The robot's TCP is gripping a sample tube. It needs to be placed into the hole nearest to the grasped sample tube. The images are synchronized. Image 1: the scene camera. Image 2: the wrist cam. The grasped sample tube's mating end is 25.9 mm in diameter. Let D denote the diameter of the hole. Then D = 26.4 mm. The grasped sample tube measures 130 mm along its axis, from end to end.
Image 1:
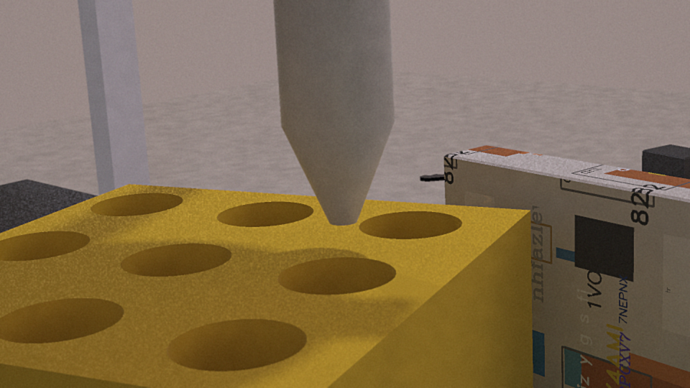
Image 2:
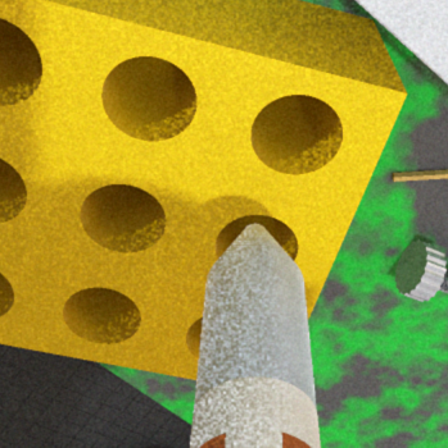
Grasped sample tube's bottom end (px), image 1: [343, 222]
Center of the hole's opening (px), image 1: [336, 275]
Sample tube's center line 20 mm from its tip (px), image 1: [338, 136]
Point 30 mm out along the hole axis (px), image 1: [329, 142]
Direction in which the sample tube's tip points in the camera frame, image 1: [0.05, 0.97, 0.22]
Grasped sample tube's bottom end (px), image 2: [255, 232]
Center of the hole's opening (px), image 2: [256, 248]
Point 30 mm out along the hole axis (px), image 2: [256, 318]
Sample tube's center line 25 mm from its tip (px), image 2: [255, 290]
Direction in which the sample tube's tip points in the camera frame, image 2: [0.00, -0.48, 0.88]
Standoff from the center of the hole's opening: 9 mm
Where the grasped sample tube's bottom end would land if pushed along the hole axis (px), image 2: [255, 215]
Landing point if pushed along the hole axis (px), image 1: [345, 257]
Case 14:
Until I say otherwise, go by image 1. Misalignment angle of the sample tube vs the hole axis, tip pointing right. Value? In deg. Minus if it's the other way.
0
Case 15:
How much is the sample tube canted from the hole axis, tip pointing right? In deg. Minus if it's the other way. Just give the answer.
0
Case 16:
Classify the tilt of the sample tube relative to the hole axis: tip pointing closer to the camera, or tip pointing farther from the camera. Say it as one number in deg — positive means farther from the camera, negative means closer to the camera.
-1
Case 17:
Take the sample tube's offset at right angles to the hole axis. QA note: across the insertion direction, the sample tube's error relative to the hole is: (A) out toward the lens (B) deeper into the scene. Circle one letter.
B
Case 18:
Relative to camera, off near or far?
Far
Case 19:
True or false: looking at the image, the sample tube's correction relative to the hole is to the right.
False
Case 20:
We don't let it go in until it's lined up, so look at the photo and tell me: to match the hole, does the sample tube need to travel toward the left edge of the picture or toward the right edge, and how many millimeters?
Toward the left edge, 2 mm
